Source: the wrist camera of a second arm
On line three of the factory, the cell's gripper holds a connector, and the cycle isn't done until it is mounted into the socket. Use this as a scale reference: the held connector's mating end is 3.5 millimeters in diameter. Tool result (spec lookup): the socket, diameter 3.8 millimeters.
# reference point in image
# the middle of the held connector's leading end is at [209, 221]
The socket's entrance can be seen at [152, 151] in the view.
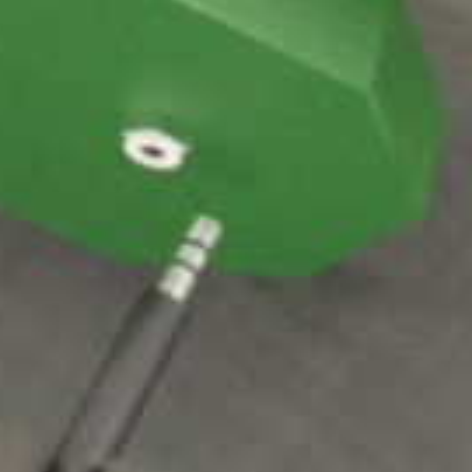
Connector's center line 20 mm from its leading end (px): [146, 342]
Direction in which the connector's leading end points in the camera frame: [0.47, -0.76, 0.45]
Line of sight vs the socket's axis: 63°
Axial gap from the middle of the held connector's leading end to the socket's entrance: 3.9 mm
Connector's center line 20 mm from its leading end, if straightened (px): [170, 357]
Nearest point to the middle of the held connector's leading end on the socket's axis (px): [144, 177]
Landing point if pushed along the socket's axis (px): [217, 196]

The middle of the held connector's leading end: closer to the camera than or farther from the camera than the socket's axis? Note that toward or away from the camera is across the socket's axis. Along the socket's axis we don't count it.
Farther

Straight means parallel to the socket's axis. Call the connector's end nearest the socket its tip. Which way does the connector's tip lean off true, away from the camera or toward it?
Away

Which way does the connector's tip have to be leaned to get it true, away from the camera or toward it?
Toward

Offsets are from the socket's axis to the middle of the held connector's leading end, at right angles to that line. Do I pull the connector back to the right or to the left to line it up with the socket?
left

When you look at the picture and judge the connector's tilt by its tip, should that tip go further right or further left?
The tip should go further left.

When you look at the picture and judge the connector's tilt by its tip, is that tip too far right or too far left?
The tip is too far right.
